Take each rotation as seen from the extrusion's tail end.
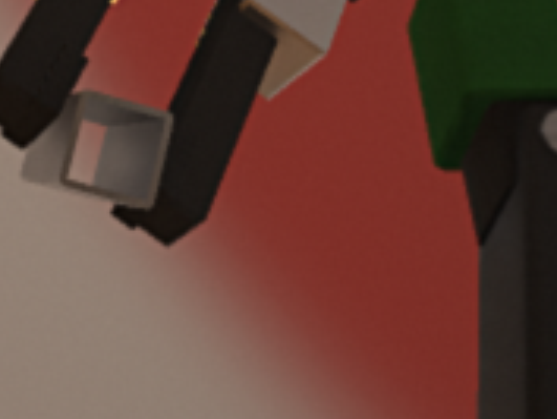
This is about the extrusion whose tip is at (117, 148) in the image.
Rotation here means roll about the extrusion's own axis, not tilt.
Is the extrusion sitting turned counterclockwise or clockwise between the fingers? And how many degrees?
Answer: clockwise, 20 degrees
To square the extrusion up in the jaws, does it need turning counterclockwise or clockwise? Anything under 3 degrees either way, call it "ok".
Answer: counterclockwise
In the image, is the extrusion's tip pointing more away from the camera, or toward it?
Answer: toward
